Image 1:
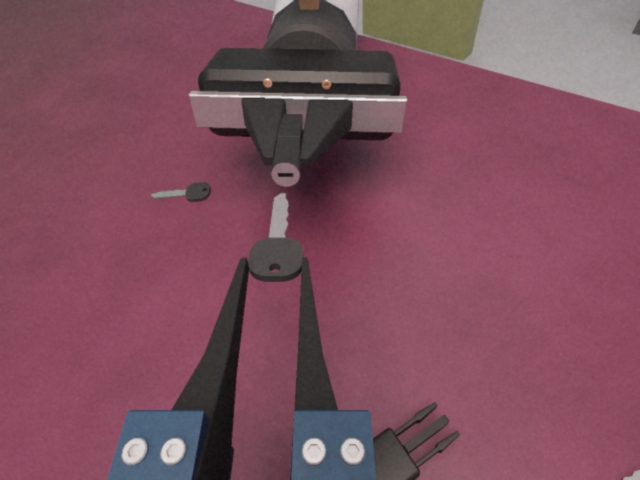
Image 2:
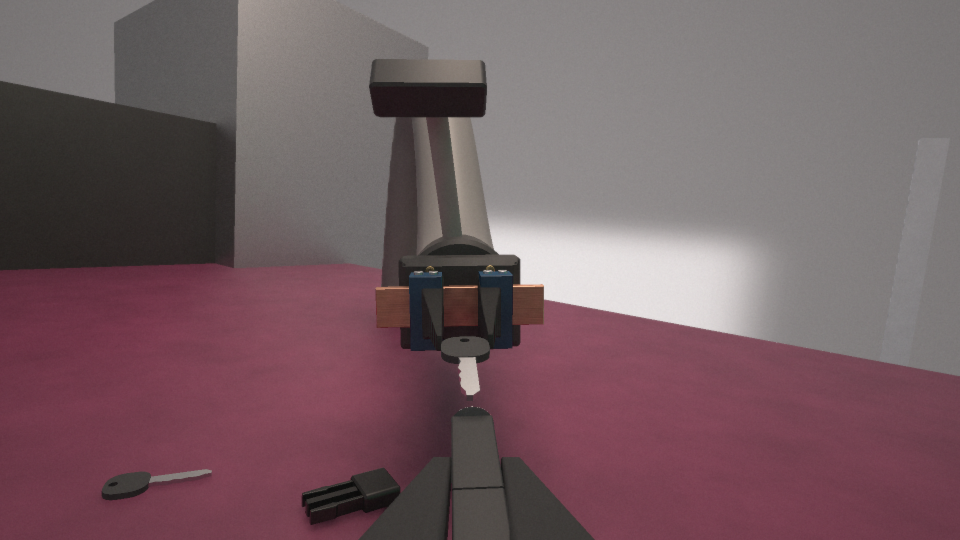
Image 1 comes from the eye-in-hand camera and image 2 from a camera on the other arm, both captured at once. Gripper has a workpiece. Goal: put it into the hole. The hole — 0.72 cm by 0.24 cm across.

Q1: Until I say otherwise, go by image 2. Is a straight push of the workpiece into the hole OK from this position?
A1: Yes. It's lined up and straight, so push it straight in.
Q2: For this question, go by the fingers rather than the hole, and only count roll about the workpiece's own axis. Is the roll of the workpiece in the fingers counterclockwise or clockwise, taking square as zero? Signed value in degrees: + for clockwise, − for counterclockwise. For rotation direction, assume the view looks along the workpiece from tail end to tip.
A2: 0
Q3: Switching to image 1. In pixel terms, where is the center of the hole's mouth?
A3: (285,174)
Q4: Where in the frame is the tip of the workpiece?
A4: (283,195)
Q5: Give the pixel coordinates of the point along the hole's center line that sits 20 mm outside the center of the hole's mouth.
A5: (282,201)
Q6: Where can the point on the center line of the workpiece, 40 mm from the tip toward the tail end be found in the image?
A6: (275,263)
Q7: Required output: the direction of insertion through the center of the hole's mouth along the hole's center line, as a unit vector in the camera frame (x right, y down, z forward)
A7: [0.00, -0.68, 0.73]
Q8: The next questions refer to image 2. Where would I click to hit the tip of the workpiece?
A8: (469,398)
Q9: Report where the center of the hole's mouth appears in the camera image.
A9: (471,426)
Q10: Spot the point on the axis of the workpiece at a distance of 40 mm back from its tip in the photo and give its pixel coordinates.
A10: (465,347)
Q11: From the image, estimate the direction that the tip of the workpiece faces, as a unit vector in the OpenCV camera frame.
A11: [0.06, 0.25, -0.97]
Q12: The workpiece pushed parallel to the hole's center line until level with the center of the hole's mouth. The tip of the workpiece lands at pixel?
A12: (472,426)
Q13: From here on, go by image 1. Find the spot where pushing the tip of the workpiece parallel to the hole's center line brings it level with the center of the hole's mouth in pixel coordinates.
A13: (285,174)
